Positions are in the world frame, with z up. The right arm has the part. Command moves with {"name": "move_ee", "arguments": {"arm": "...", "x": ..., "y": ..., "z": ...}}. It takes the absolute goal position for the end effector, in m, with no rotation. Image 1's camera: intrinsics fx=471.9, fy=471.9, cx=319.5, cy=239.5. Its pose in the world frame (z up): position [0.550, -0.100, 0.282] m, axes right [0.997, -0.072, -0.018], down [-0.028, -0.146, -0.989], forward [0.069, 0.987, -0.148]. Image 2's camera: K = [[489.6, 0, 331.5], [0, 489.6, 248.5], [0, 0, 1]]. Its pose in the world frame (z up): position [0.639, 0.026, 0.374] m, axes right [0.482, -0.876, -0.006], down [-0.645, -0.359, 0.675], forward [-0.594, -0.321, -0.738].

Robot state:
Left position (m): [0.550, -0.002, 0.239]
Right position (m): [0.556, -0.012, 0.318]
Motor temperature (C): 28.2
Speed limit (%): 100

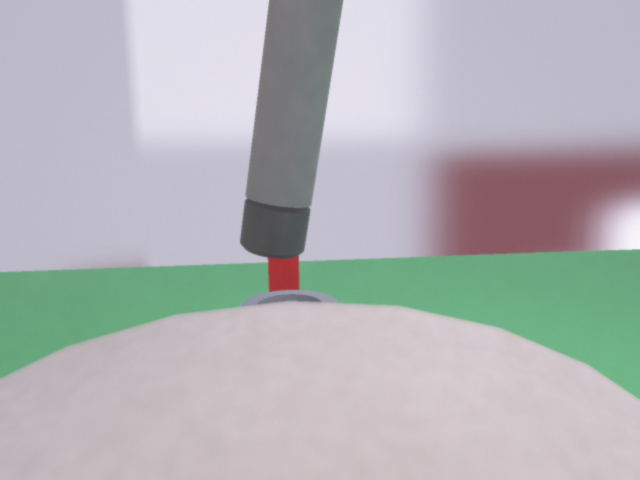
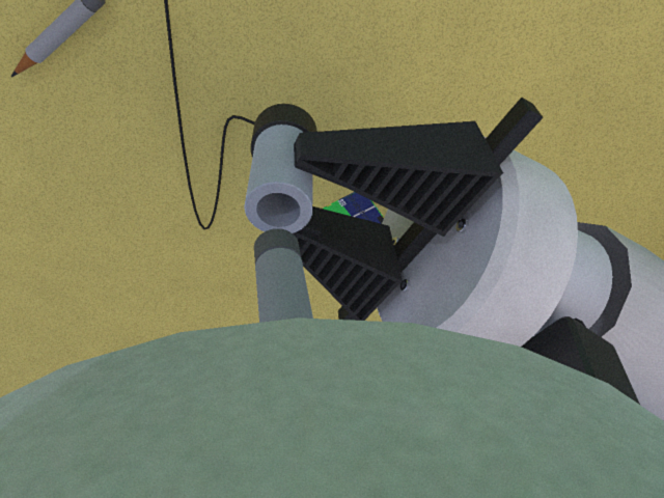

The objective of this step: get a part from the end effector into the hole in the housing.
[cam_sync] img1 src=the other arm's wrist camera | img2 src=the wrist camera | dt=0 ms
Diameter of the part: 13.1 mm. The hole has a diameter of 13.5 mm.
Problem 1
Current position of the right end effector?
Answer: [0.556, -0.012, 0.318]
